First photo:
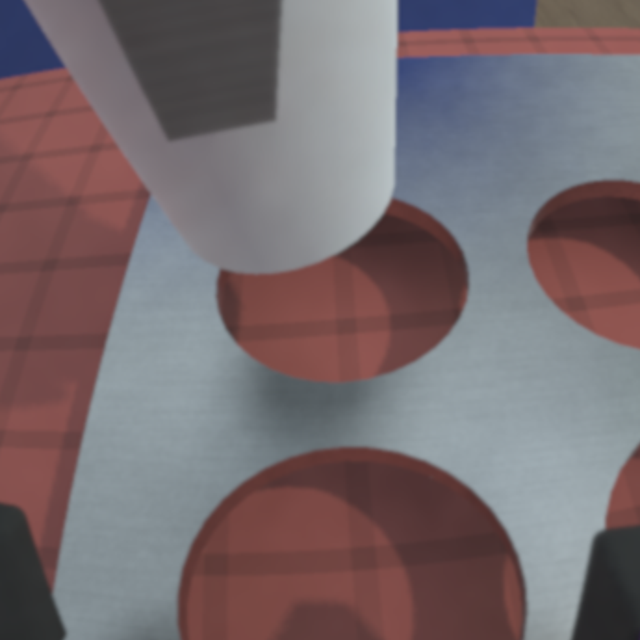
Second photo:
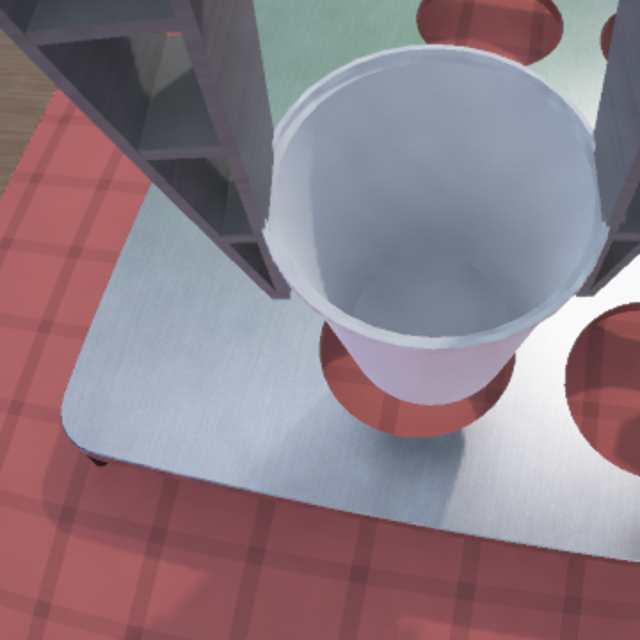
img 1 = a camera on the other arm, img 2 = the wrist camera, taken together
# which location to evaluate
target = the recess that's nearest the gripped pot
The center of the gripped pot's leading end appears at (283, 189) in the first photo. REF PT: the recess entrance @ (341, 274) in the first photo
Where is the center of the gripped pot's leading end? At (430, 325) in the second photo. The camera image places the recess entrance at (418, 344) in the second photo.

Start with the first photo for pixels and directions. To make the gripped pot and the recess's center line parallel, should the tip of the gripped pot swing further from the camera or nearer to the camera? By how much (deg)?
1 degree nearer
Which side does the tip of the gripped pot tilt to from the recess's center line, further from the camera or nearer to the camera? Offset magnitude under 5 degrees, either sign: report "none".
none
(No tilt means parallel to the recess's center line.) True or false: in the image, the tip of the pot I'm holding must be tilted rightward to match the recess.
False
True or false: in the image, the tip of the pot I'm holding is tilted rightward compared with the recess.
True
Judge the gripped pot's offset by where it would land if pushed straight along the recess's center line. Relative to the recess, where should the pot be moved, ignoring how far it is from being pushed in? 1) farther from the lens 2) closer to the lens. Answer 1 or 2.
1
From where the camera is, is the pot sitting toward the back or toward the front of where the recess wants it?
front
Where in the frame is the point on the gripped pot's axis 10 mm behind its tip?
(269, 142)
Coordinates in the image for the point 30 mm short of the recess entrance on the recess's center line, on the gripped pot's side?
(329, 153)
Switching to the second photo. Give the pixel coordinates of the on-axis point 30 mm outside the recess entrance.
(417, 284)
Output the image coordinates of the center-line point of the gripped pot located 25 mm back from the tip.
(432, 278)
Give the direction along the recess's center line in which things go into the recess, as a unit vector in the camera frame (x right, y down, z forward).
[-0.01, 0.47, 0.88]
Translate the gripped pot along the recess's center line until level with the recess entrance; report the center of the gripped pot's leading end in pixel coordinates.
(429, 374)
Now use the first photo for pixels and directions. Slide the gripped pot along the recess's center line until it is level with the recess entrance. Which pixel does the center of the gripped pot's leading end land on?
(301, 293)
